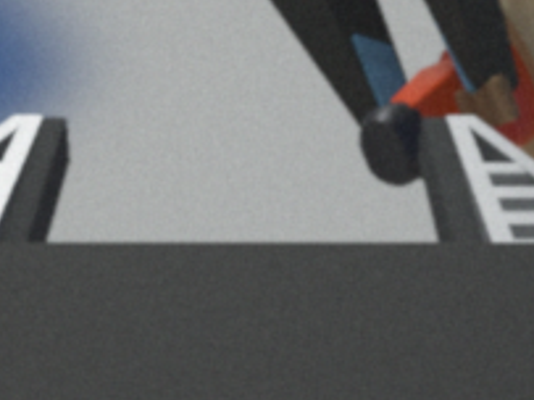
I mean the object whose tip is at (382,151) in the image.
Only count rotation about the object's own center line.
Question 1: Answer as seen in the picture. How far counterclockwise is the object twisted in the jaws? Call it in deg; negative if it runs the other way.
-24
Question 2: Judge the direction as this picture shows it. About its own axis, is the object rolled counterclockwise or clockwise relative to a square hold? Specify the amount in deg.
24° clockwise
